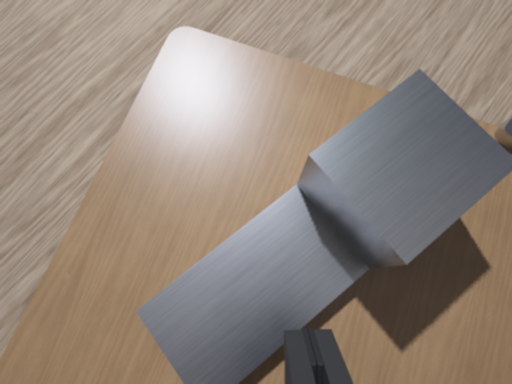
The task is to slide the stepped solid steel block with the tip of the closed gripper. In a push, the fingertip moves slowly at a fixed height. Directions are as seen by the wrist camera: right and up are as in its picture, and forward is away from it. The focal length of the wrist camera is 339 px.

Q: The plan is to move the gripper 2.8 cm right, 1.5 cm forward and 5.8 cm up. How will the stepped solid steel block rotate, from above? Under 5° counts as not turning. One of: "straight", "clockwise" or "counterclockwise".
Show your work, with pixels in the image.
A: The push goes from (307, 353) to (374, 183).
In the image, it goes mostly up.
The center of mass is at (355, 206). Projected to the push's height, it's at (373, 192).
The push's line passes through the center of mass.
Pushing up, through the center of mass, slides it with almost no turn.
Answer: straight
